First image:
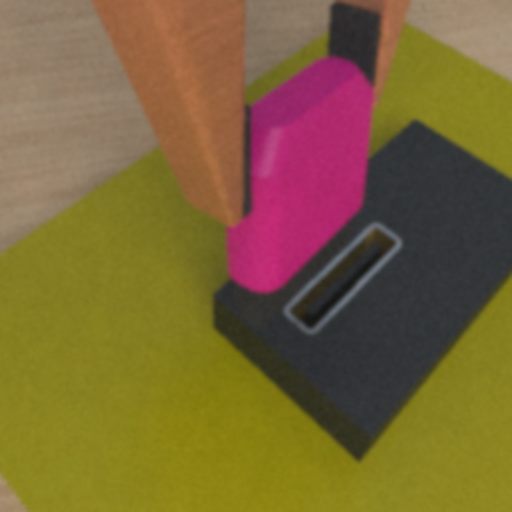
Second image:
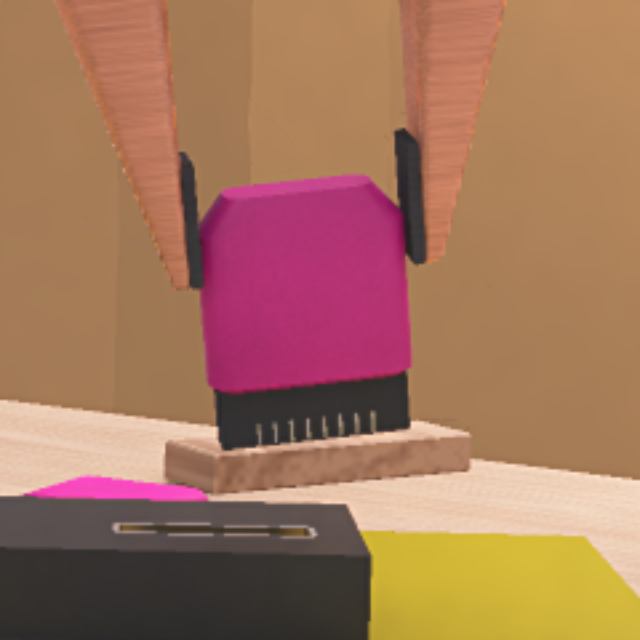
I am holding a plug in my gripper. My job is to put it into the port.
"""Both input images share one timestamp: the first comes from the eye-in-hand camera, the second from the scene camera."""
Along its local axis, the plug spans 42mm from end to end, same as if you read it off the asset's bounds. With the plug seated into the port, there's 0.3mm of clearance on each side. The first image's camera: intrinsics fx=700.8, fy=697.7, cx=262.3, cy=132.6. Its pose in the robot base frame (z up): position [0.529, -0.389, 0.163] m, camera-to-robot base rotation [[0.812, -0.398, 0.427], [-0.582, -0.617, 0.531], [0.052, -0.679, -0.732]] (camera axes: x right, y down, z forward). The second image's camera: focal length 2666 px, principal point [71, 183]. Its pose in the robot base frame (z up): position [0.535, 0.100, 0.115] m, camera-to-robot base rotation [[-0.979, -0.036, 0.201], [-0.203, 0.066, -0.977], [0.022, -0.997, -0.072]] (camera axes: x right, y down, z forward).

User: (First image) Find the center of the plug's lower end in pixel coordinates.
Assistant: [297, 271]

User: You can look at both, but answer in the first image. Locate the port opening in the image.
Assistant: [345, 275]

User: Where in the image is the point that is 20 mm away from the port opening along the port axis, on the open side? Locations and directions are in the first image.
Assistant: [359, 223]

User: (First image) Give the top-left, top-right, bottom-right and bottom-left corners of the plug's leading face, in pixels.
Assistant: [233, 313], [328, 222], [353, 234], [260, 330]

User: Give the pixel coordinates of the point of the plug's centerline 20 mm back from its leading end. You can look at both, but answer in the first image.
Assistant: [300, 195]

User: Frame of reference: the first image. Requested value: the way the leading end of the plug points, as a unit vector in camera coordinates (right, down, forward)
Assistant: [0.00, 0.81, 0.58]

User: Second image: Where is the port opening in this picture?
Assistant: [214, 530]

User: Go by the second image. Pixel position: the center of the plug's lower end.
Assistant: [313, 434]

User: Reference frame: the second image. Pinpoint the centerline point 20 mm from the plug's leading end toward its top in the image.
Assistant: [305, 319]

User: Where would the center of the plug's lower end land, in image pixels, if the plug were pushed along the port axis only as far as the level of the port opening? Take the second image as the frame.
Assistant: [311, 535]

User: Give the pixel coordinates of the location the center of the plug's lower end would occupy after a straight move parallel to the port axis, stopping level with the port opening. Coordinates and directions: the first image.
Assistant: [290, 313]

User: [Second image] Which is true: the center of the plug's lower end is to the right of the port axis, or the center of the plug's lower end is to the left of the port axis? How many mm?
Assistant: right, 16 mm

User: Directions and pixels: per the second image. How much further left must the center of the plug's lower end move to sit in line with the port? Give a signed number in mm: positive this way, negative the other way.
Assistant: +16

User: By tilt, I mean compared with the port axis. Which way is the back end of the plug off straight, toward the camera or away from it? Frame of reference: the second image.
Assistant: Toward the camera, by 10.5°.

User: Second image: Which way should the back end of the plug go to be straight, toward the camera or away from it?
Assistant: Away from the camera, by 10.5°.

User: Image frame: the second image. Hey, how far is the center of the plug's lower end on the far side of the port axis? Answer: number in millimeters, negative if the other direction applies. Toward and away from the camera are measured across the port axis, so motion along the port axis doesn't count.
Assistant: -1

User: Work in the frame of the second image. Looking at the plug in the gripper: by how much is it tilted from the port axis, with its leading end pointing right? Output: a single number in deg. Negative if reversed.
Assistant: +5.6

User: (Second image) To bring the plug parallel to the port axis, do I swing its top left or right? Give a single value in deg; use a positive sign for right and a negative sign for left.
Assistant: +5.6

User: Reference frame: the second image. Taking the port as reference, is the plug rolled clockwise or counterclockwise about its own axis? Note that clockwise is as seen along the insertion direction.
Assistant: counterclockwise

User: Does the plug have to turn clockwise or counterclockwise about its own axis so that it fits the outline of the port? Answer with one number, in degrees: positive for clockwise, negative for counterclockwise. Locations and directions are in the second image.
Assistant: +5.0

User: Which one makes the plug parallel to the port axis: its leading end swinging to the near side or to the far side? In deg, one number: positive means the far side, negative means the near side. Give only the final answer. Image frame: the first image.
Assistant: +10.5

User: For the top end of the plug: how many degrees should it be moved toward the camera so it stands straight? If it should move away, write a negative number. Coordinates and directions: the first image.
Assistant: +10.5°
